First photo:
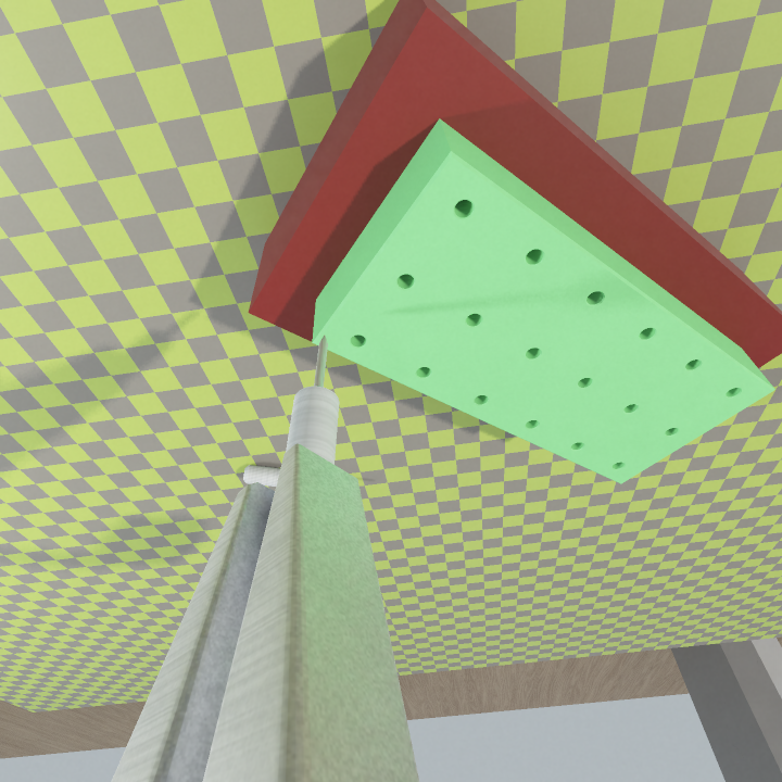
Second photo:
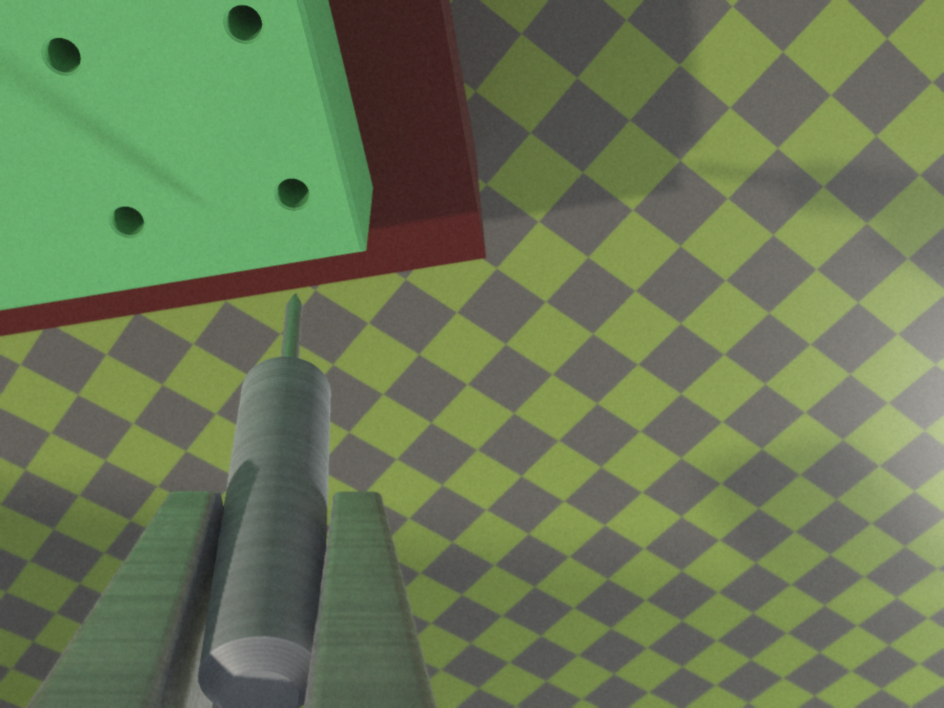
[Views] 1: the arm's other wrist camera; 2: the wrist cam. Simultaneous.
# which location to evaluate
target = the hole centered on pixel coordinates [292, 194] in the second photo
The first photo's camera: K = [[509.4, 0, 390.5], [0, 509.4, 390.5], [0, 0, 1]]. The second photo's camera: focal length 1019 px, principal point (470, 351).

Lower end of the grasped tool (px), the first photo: (324, 335)
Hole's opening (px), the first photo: (358, 341)
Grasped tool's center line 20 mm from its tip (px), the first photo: (318, 389)
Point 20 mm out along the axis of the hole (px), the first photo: (358, 389)
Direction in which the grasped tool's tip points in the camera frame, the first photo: [-0.01, -0.74, 0.67]
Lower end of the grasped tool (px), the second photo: (295, 294)
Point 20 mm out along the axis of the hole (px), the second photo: (275, 262)
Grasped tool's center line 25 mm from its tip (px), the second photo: (286, 397)
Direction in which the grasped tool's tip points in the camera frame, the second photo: [-0.10, -0.55, 0.83]
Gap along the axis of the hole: 7 mm
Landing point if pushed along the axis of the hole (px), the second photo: (300, 269)
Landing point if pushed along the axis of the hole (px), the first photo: (325, 319)
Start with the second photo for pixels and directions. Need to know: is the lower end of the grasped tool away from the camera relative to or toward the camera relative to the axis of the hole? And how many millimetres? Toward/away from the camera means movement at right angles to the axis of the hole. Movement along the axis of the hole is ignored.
12 mm away
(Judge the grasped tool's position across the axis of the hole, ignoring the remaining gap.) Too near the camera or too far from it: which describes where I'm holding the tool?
Too far from it.
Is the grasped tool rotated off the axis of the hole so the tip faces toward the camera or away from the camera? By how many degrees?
1.1° away
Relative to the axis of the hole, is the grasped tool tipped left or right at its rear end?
Right
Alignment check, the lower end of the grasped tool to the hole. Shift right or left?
Left
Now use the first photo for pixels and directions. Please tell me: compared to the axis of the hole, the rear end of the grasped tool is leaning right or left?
Left
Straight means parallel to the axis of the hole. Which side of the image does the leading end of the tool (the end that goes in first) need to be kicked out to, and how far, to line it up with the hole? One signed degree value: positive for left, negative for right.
2.2°
